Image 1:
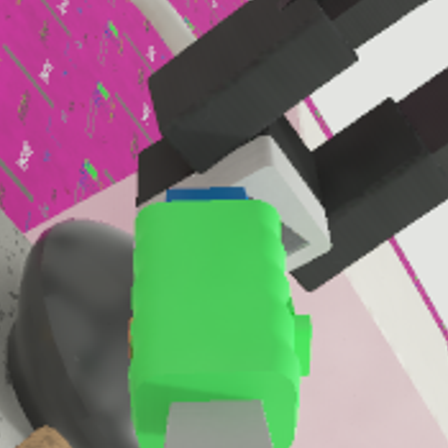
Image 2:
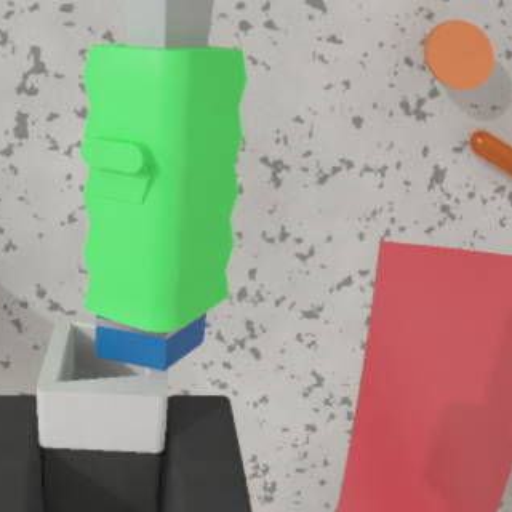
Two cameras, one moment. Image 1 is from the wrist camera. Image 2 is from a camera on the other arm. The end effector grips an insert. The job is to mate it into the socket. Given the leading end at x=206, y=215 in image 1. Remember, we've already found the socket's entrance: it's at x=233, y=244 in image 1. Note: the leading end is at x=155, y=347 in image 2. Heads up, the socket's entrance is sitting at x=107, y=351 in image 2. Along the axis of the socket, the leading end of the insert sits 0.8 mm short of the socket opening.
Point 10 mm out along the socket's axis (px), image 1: x=236, y=292
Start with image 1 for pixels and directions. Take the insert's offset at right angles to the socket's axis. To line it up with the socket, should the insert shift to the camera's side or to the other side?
the other side
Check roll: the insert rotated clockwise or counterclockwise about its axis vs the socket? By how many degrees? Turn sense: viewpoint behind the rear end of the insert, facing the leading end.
Clockwise, 33 degrees
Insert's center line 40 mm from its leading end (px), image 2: x=169, y=13
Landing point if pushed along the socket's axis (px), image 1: x=206, y=212
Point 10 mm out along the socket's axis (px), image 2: x=108, y=276
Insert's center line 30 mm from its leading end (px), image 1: x=214, y=375
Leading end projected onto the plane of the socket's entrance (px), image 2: x=155, y=353
